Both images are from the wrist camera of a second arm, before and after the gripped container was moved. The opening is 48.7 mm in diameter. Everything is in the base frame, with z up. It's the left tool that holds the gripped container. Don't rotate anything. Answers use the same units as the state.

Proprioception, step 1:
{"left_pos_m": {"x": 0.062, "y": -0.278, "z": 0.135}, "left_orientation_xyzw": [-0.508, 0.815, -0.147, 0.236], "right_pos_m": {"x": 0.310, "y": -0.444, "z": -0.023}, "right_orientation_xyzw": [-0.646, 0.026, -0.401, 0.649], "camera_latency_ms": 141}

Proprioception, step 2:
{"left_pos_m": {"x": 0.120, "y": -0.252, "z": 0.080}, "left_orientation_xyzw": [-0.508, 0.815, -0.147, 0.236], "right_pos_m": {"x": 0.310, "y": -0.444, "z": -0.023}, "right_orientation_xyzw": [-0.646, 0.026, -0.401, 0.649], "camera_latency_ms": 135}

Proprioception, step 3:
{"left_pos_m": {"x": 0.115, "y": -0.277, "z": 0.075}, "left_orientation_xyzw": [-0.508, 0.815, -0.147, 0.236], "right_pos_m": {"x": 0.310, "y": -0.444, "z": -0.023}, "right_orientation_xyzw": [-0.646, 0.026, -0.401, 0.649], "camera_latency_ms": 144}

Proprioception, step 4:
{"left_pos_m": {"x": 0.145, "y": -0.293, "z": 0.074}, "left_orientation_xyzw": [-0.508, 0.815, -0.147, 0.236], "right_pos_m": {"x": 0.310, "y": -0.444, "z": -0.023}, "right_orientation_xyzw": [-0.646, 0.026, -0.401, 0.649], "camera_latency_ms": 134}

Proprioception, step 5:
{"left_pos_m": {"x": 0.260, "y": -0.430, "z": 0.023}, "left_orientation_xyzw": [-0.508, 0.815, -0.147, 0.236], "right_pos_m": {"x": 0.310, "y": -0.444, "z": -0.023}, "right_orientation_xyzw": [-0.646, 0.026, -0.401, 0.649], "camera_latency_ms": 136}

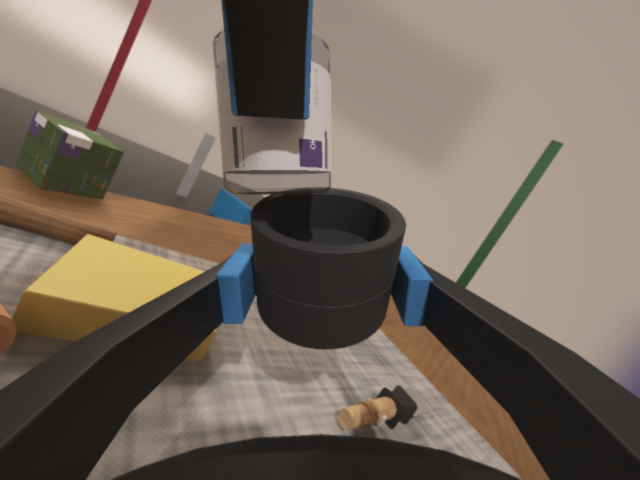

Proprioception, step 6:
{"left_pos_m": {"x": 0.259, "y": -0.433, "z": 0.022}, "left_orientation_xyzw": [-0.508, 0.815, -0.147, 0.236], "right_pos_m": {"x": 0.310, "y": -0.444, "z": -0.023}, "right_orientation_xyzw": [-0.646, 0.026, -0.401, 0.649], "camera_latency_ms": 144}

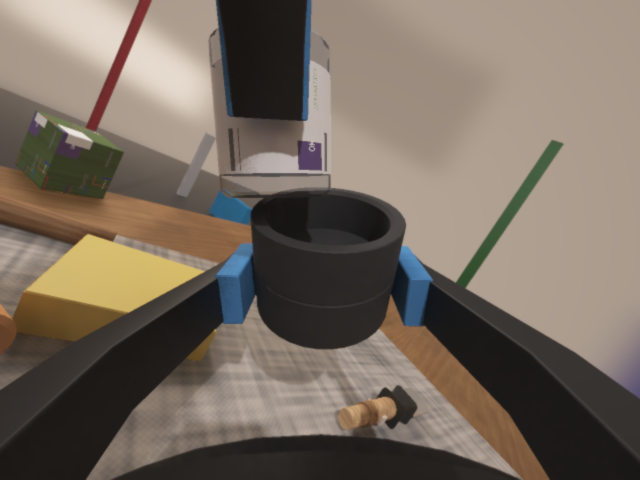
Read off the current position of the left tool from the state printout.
{"x": 0.259, "y": -0.433, "z": 0.022}

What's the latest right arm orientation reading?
[-0.646, 0.026, -0.401, 0.649]
